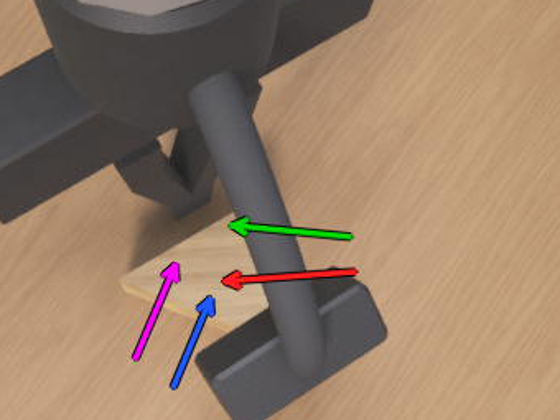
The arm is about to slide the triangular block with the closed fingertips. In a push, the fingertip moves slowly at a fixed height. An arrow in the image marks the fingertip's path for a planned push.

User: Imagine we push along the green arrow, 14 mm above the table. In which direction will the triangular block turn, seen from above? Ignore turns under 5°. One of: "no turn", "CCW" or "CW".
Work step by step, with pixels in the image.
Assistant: The push goes from [349, 236] to [232, 225].
In the image, it goes mostly left.
The center of mass is at [217, 278].
The push's line passes above the center of mass.
Pushing left, above the center of mass, turns it counterclockwise.
Answer: CCW
